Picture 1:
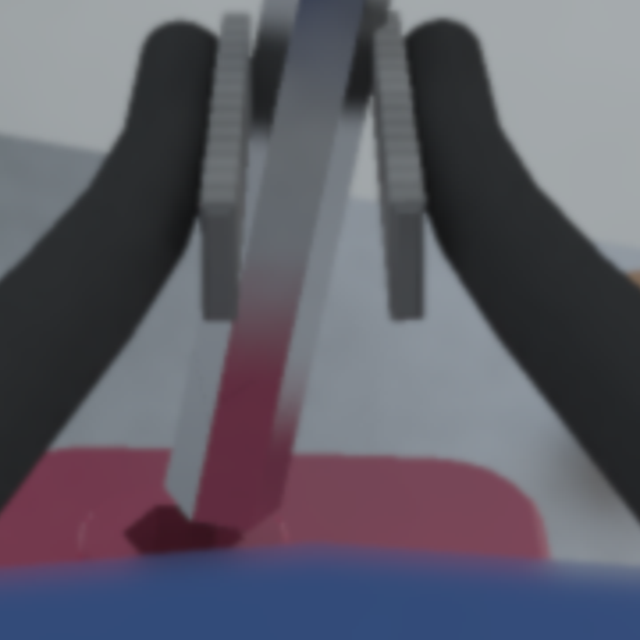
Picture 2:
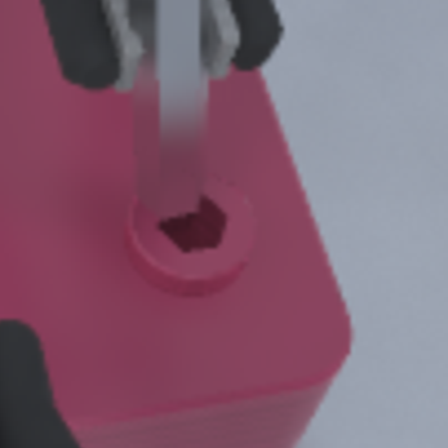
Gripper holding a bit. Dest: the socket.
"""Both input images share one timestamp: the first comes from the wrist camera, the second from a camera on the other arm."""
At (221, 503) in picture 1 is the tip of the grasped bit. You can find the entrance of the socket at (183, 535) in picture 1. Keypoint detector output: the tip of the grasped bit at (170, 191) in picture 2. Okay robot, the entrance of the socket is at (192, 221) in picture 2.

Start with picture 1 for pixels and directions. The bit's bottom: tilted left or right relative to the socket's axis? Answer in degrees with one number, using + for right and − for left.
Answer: -9

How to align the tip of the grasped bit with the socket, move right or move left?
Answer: Left

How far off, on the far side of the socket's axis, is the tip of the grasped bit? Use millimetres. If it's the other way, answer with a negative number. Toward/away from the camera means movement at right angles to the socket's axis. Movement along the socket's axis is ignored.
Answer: -2.6

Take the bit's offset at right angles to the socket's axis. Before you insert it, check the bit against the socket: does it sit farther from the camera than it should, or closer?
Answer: Closer
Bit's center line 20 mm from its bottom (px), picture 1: (271, 264)
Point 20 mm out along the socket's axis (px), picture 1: (188, 297)
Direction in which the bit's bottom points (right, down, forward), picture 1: [-0.19, 0.95, 0.25]
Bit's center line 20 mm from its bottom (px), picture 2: (169, 110)
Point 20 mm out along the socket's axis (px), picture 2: (220, 139)
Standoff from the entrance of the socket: 4.4 mm
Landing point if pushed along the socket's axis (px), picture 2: (165, 208)
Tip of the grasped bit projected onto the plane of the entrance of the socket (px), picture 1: (220, 554)
